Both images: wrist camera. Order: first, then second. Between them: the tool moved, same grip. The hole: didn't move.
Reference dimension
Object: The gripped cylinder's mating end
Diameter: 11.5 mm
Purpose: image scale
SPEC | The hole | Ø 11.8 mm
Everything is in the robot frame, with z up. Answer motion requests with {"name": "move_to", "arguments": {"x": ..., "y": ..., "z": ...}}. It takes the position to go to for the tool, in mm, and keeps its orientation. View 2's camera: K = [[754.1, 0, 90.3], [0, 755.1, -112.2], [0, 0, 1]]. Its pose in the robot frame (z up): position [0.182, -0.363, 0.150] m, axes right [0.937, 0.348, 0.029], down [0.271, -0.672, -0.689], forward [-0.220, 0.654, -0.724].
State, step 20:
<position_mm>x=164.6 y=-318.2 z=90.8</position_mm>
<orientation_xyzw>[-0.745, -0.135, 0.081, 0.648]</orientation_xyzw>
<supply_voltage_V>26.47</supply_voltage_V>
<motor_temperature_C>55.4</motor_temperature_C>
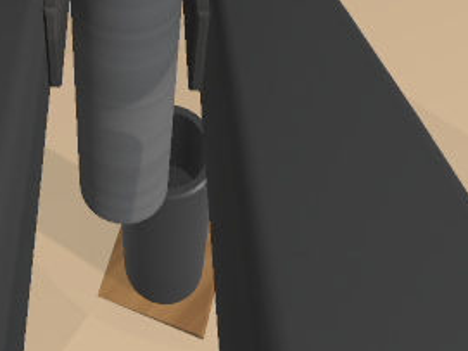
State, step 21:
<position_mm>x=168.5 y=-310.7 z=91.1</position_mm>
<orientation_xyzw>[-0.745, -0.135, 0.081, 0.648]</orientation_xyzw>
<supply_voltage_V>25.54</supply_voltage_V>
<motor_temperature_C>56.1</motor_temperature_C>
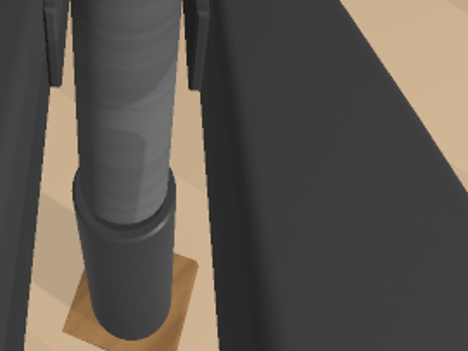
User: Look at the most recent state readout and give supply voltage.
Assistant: 25.54 V

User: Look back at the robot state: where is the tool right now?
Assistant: x=168.5 y=-310.7 z=91.1
